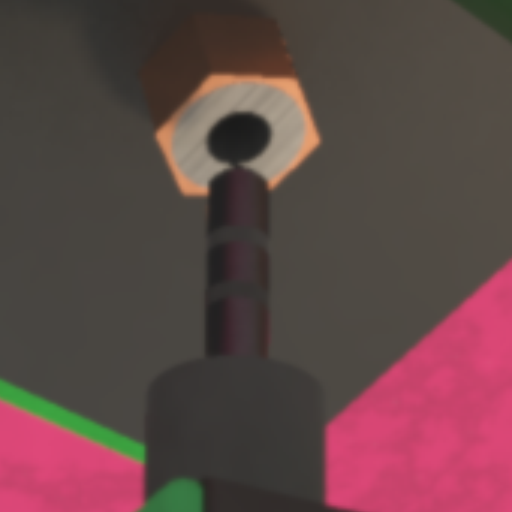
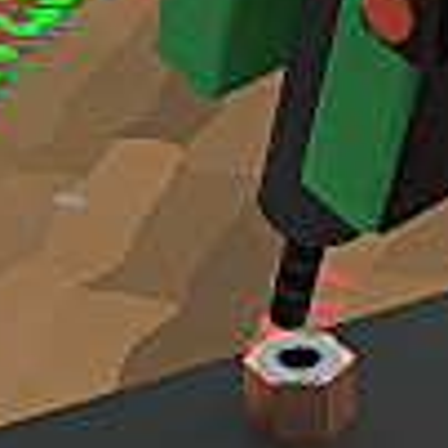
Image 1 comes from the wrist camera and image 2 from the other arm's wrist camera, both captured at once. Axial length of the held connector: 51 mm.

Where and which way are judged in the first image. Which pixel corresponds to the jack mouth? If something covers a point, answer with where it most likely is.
(238, 137)
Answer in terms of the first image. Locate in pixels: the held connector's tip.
(238, 178)
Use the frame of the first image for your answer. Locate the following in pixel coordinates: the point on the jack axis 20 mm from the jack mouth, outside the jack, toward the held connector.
(316, 381)
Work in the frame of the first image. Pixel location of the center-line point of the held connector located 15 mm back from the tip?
(235, 415)
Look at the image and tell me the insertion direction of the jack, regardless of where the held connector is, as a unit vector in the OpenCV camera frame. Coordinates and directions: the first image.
[-0.22, -0.76, 0.61]
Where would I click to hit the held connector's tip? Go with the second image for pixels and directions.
(286, 318)
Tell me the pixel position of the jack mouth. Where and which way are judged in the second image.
(299, 358)
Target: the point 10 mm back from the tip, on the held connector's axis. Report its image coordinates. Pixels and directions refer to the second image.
(306, 238)
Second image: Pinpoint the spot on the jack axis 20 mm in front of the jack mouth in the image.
(293, 153)
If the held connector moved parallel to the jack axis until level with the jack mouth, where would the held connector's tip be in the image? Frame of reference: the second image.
(287, 361)
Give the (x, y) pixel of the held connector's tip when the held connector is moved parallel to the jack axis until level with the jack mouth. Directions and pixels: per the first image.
(223, 129)
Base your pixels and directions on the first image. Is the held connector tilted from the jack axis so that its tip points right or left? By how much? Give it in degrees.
right, 15°
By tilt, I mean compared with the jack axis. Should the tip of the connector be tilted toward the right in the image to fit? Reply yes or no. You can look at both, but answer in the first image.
no
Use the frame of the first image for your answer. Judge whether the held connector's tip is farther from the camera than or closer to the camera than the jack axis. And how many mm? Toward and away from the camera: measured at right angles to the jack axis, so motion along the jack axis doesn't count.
closer, 1.0 mm
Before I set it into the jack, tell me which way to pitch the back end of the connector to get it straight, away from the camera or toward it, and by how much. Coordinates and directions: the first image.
Toward the camera by 13°
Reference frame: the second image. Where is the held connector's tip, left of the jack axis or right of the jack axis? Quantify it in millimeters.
left, 1.0 mm
